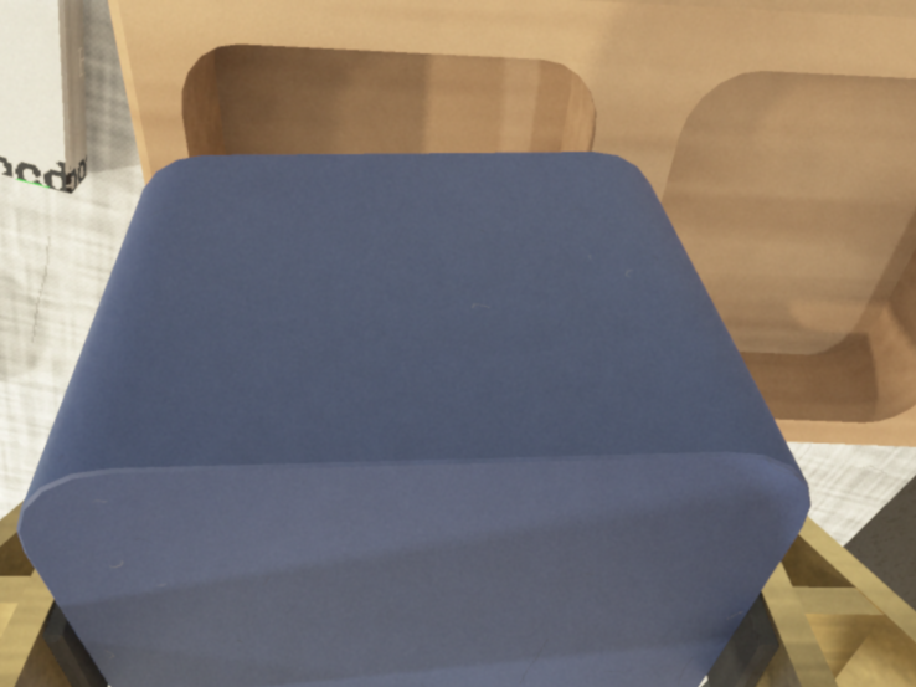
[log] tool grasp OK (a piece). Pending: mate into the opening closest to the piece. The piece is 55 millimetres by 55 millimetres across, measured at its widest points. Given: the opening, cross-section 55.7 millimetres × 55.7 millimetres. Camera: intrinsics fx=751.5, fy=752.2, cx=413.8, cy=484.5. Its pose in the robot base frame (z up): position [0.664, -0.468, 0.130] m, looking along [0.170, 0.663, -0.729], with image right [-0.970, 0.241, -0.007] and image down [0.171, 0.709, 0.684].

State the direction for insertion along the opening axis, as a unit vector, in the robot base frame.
[0.00, 0.00, -1.00]

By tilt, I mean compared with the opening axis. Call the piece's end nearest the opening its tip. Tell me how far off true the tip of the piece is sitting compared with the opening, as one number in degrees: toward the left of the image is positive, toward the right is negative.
4°

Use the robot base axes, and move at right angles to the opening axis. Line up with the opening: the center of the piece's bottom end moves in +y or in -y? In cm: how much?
-y, 0.2 cm

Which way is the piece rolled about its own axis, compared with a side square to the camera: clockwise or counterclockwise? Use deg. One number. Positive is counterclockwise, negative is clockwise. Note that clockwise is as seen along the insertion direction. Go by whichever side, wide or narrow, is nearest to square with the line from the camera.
-3

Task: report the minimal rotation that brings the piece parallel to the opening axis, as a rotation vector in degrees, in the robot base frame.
[6, 2, 0]

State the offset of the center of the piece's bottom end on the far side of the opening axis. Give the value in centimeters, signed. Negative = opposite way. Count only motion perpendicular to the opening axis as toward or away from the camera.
0.1

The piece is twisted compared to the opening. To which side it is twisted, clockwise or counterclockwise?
Counterclockwise

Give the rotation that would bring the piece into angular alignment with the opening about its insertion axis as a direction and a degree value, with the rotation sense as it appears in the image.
clockwise 2 deg

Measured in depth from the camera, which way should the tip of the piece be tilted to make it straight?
Away from the camera

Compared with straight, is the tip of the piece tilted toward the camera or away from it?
The tip is tilted 5° toward the camera.

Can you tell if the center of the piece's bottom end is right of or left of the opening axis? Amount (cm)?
Right, 0.3 cm
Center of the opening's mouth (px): (387, 257)
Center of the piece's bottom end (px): (400, 368)
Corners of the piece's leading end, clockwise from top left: (117, 155), (673, 149), (577, 501), (220, 512)
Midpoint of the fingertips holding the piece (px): (413, 502)
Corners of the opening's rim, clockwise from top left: (170, 40), (609, 62), (540, 410), (226, 397)
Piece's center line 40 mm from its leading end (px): (416, 652)
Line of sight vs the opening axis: 26°
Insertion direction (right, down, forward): [0.01, -0.68, 0.73]
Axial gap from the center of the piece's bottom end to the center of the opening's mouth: 2.8 cm
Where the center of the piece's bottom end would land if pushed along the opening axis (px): (404, 264)
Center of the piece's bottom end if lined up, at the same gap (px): (379, 360)
